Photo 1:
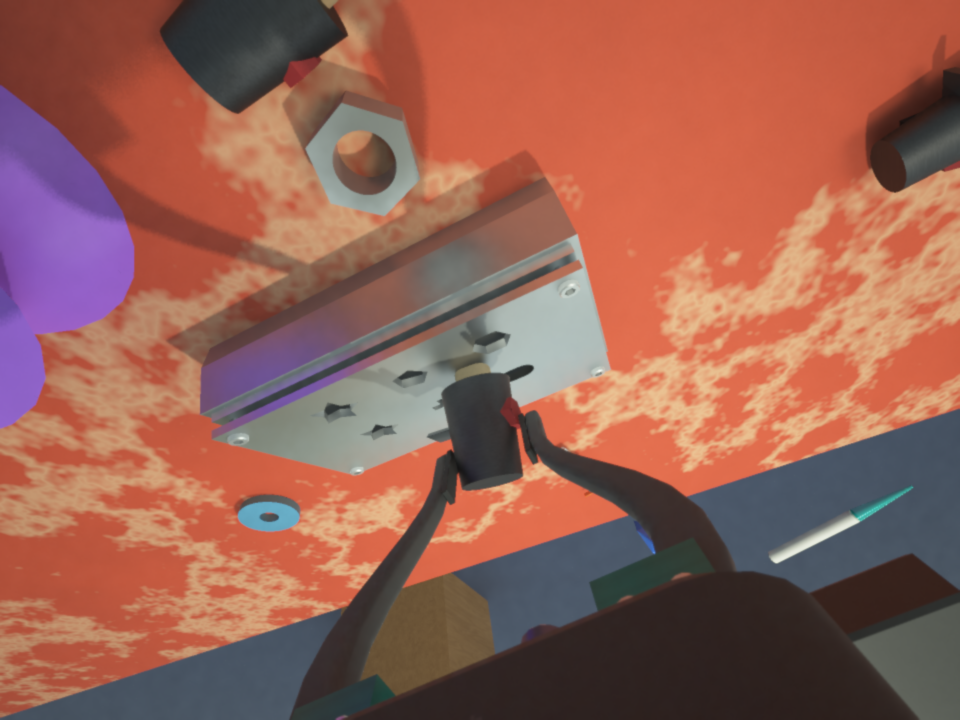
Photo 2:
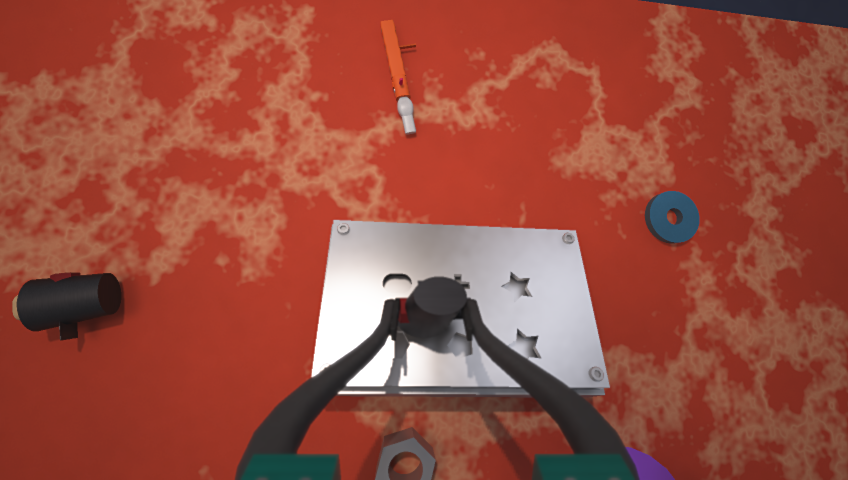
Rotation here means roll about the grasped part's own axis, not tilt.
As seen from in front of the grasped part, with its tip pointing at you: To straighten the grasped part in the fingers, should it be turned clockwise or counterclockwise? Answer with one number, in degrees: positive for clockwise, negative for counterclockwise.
-5
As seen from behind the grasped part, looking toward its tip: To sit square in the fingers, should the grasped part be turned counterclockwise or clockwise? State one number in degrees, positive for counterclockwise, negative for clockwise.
-5
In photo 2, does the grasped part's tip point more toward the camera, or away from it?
away
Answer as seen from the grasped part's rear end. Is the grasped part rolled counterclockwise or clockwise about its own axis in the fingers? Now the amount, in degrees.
5° counterclockwise
